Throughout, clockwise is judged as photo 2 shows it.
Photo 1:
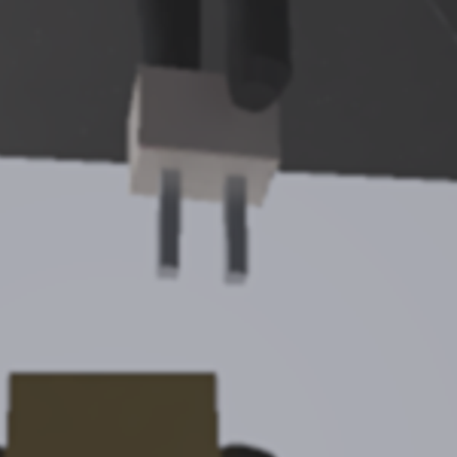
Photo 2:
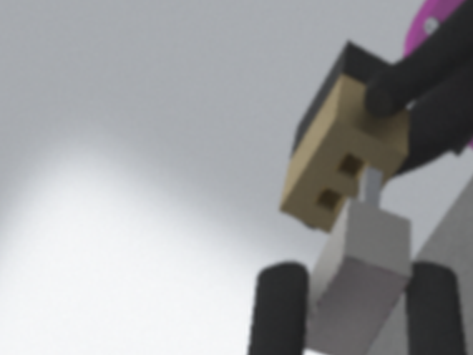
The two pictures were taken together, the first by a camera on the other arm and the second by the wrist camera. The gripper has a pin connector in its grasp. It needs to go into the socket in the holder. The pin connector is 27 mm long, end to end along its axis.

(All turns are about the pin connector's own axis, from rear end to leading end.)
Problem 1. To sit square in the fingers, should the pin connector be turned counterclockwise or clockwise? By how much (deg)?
23° counterclockwise
